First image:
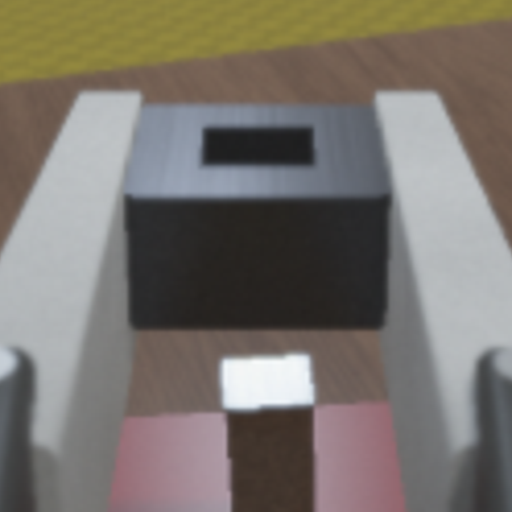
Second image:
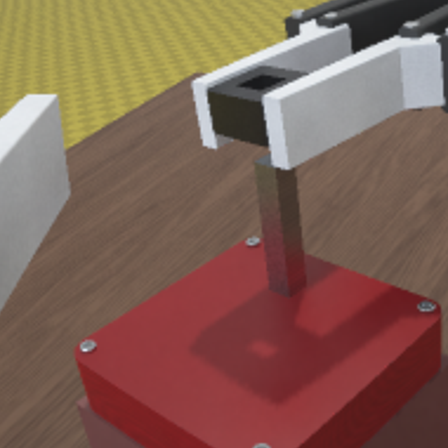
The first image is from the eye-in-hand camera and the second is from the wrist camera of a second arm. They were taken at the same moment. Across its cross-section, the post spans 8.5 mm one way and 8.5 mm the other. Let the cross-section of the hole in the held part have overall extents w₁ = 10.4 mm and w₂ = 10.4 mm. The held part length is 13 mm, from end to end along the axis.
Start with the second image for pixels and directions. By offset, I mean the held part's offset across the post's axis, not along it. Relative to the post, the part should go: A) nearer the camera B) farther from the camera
B

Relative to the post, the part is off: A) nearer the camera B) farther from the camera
A

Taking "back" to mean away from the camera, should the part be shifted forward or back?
back

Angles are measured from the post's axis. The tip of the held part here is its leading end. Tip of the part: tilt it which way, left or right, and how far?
2.4° to the left

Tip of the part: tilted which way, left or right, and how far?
2.4° to the right

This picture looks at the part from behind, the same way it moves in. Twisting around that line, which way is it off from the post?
Clockwise.

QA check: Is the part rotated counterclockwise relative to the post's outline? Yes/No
No
